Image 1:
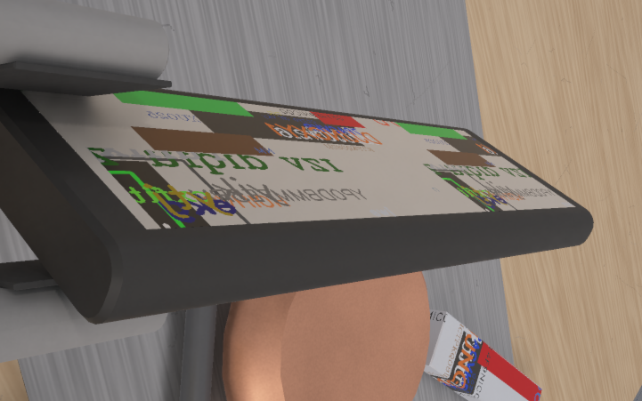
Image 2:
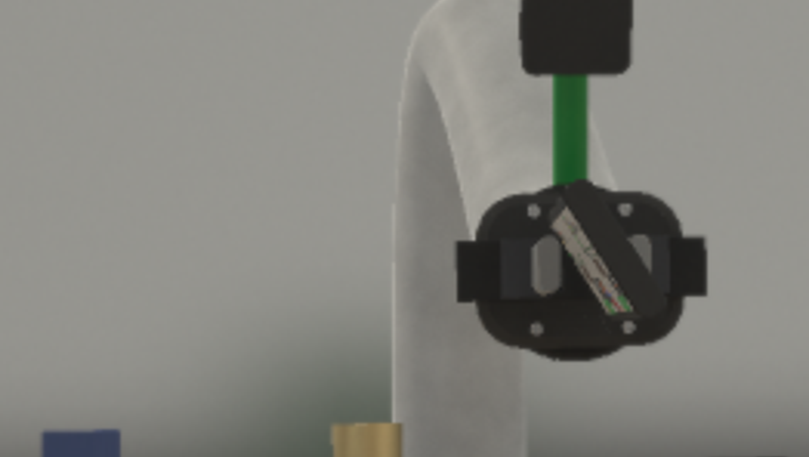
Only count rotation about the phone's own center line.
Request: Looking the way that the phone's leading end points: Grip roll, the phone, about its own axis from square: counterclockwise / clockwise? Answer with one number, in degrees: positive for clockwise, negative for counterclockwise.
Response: 31.5

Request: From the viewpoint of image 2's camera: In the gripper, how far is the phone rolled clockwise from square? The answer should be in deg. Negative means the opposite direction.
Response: -31.5

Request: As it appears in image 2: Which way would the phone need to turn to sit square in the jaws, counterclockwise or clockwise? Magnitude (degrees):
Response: Clockwise, 31.5 degrees

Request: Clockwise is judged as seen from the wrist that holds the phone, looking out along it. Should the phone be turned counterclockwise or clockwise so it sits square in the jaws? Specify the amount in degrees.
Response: Counterclockwise, 31.5 degrees
